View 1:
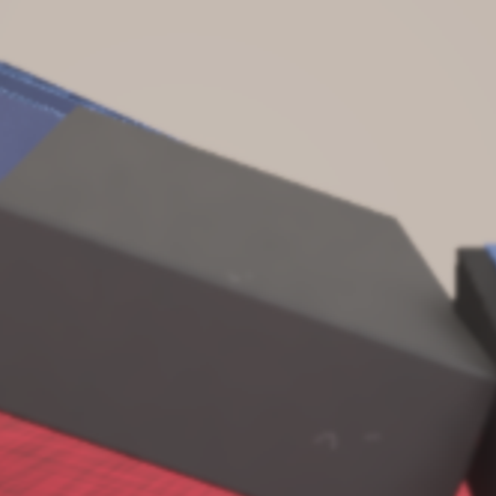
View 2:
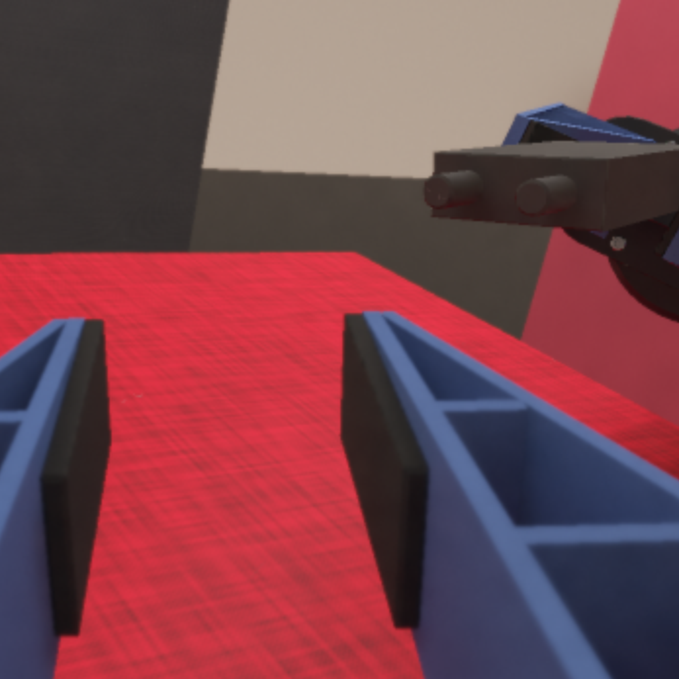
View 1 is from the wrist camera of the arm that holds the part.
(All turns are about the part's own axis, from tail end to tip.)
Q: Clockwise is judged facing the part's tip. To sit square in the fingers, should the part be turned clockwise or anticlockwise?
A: Clockwise
